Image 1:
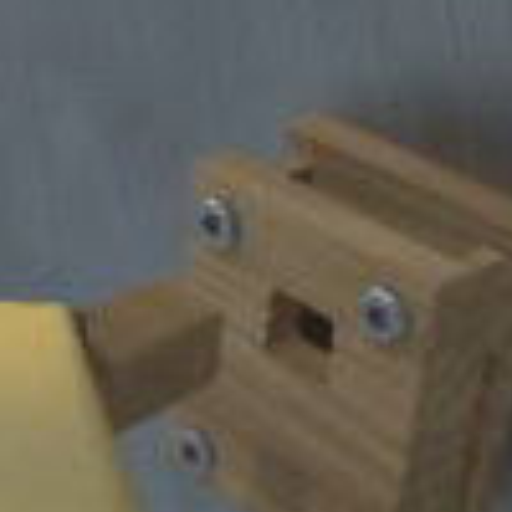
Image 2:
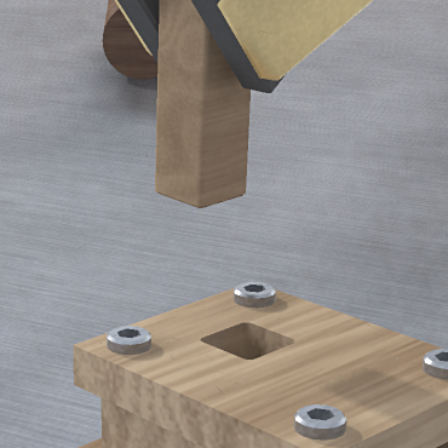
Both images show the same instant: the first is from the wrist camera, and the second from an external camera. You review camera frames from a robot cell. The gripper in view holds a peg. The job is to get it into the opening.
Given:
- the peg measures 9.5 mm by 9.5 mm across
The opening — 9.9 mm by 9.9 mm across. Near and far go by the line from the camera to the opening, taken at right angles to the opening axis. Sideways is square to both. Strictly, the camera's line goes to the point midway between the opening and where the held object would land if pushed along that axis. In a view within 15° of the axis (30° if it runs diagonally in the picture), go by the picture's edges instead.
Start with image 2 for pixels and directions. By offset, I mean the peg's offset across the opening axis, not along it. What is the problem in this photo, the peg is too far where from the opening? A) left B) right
A

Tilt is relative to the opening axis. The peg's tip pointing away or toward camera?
away

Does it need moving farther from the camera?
No.
